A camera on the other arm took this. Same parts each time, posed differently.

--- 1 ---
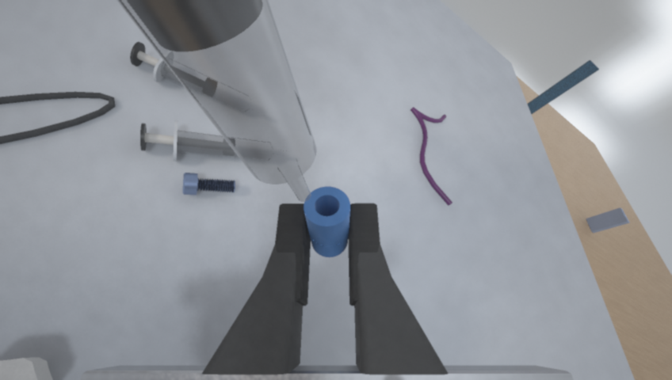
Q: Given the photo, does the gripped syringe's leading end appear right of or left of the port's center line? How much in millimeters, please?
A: left, 5.4 mm
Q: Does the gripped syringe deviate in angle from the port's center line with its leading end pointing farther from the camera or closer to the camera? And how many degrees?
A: farther, 3 deg
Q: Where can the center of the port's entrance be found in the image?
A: x=327, y=205
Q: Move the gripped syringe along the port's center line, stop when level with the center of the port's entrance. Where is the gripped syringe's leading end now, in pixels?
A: x=309, y=221

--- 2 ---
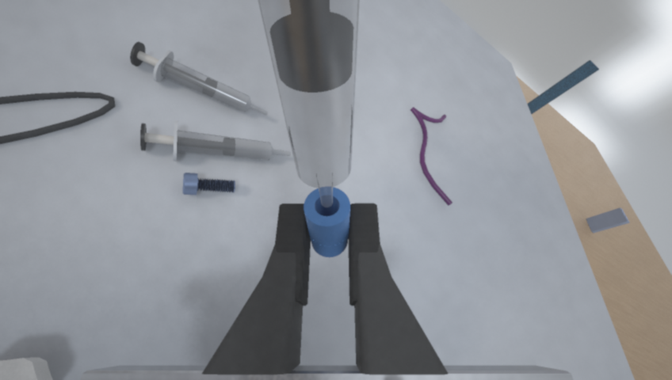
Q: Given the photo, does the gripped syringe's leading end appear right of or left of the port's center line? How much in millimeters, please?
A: 0.0 mm
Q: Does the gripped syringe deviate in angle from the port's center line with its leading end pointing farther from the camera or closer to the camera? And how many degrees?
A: 0 deg
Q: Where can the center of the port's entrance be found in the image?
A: x=327, y=205
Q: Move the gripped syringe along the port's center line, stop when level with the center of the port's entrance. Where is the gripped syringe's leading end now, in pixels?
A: x=327, y=205

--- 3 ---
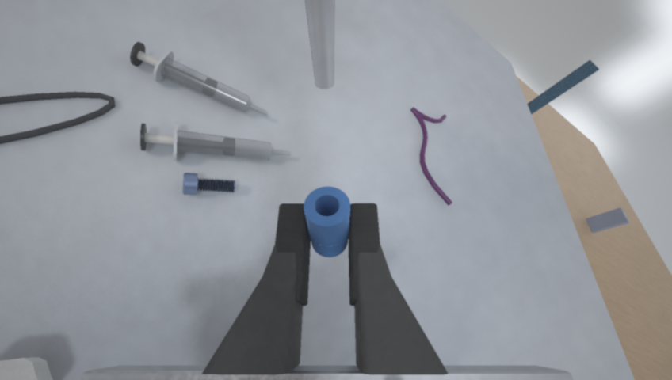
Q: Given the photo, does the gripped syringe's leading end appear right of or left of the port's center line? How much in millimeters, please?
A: right, 1.1 mm
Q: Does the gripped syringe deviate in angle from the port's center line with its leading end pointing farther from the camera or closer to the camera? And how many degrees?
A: 0 deg
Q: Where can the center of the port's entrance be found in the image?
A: x=327, y=205
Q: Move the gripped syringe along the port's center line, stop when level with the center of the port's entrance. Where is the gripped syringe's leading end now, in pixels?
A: x=330, y=201

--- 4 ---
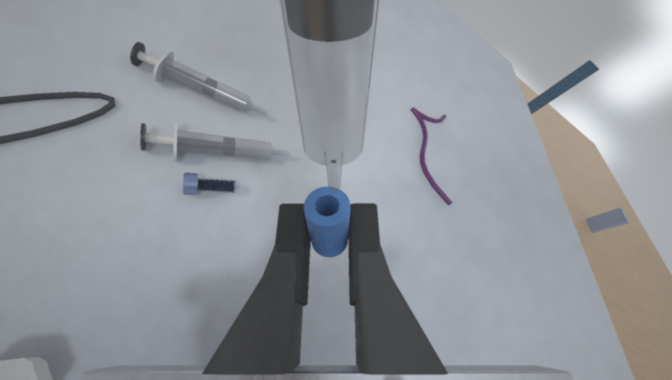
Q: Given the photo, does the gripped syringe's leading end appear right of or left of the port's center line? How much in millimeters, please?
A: right, 2.2 mm
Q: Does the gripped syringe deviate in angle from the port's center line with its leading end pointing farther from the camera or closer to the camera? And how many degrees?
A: 0 deg
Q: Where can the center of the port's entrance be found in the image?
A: x=327, y=205
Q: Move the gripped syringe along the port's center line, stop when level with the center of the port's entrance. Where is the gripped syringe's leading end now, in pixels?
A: x=334, y=203

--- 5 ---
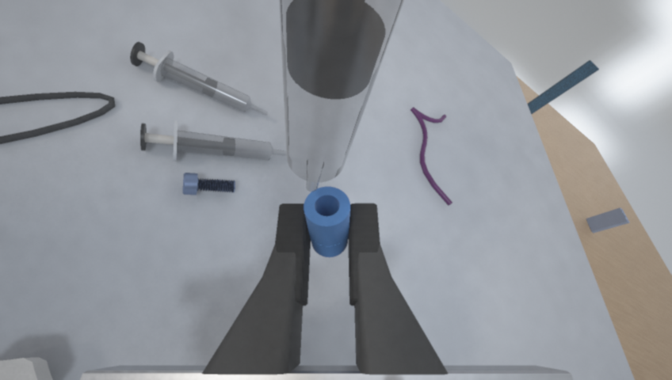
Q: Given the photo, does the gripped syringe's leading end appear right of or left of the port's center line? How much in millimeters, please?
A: left, 3.6 mm
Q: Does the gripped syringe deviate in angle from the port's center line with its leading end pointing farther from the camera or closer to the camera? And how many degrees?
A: farther, 12 deg
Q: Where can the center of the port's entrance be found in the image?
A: x=327, y=205
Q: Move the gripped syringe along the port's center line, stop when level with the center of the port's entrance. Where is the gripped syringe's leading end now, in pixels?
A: x=313, y=198

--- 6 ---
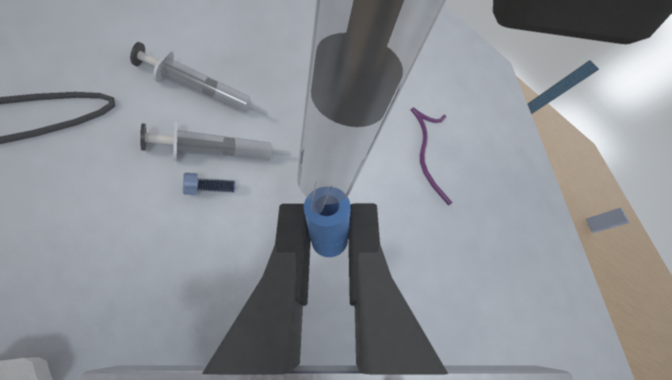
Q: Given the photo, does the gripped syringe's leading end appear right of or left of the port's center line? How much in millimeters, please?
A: left, 3.0 mm
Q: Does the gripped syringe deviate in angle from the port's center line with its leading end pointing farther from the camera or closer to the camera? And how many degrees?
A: farther, 7 deg
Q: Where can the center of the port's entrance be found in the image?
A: x=327, y=205
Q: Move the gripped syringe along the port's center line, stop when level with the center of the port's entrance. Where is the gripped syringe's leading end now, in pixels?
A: x=317, y=211

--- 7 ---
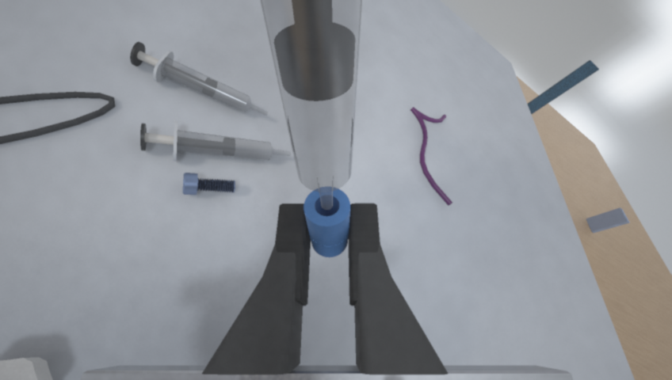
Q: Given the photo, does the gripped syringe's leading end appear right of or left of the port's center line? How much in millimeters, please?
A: 0.0 mm
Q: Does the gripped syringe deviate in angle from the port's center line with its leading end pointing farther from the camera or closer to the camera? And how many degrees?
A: 0 deg
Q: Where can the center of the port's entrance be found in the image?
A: x=327, y=205
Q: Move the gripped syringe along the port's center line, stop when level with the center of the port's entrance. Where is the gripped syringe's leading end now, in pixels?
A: x=327, y=205

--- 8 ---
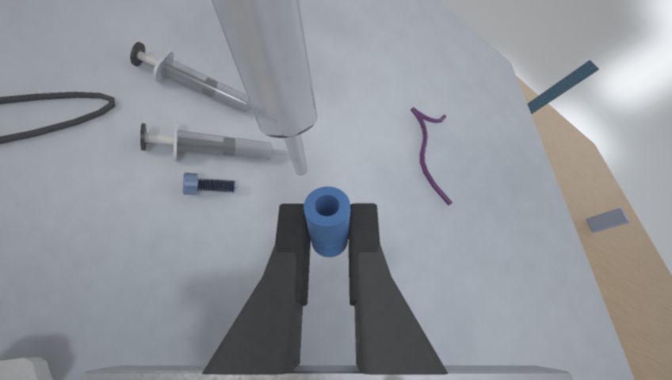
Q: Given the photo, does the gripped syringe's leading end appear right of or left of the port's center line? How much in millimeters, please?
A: left, 5.5 mm
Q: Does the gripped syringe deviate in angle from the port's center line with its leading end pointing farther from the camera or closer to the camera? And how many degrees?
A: closer, 7 deg
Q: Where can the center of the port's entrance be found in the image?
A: x=327, y=205
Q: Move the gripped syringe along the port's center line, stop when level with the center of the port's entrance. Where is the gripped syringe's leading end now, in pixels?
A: x=306, y=193
